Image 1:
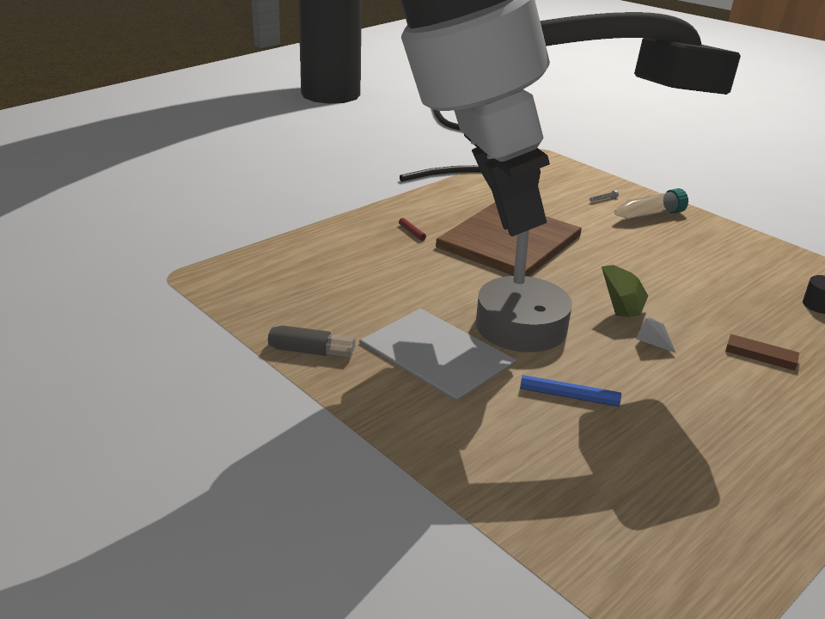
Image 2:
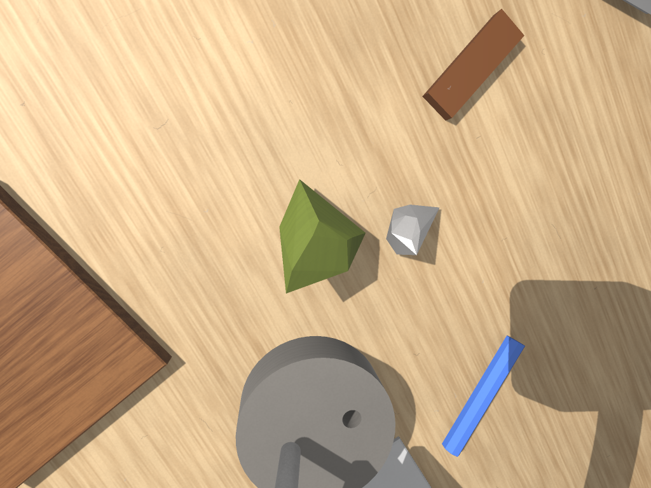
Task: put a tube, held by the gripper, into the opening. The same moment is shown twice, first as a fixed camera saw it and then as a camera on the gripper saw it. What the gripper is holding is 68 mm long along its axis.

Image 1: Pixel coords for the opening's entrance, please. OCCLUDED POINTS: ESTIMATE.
(539, 308)

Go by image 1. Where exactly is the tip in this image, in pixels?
(518, 281)

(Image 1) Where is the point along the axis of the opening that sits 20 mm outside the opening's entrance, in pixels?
(544, 280)

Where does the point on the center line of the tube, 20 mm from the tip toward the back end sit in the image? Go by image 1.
(521, 251)

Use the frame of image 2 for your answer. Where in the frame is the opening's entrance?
(351, 419)

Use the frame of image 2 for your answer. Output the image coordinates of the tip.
(290, 451)

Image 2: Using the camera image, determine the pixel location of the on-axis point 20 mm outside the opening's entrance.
(365, 457)

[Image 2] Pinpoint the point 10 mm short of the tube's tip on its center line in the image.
(288, 472)

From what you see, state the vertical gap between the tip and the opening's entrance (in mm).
6.6

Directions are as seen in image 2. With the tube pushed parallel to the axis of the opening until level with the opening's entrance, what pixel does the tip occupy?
(289, 438)

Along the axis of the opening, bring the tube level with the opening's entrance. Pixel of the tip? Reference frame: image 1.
(517, 290)

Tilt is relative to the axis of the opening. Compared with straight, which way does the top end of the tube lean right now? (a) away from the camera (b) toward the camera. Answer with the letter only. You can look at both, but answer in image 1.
a

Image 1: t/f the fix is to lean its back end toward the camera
true

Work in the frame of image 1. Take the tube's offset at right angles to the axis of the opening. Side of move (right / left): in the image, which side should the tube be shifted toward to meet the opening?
Right

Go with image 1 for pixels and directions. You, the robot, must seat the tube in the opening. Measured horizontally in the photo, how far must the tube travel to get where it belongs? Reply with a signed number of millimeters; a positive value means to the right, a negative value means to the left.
+14.9 mm

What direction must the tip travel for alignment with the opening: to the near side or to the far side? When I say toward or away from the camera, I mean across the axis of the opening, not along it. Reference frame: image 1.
near side

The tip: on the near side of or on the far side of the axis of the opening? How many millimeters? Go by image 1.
17.8 mm to the far side

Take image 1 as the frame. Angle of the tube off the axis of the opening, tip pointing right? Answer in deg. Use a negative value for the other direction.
2

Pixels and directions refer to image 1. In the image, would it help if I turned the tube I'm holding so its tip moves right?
No

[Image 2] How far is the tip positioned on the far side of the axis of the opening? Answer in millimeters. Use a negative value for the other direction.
1.5

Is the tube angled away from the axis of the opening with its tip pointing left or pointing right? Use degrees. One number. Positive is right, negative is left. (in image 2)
7
